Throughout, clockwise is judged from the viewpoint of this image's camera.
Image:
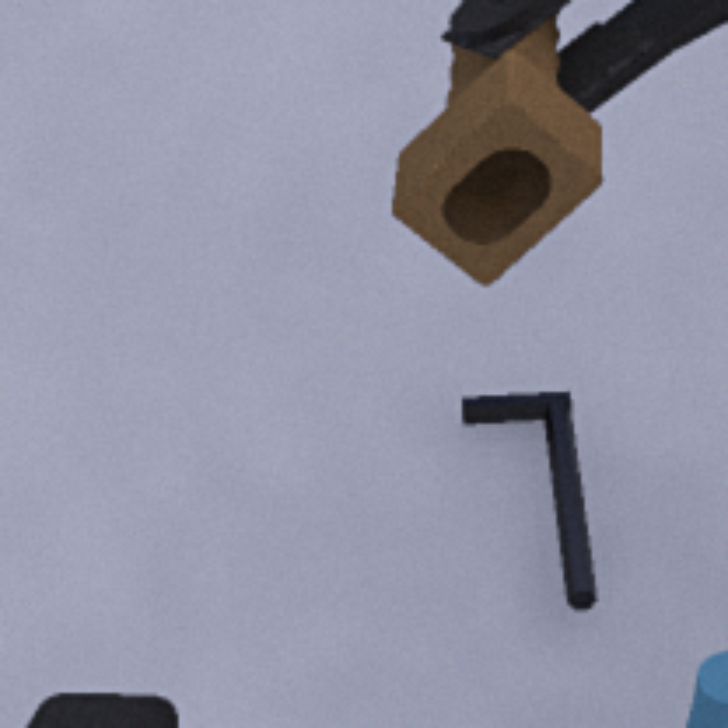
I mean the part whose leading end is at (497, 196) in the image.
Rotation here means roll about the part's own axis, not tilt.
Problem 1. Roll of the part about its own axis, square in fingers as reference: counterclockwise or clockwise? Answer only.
Counterclockwise
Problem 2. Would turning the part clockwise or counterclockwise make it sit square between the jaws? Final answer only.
Clockwise
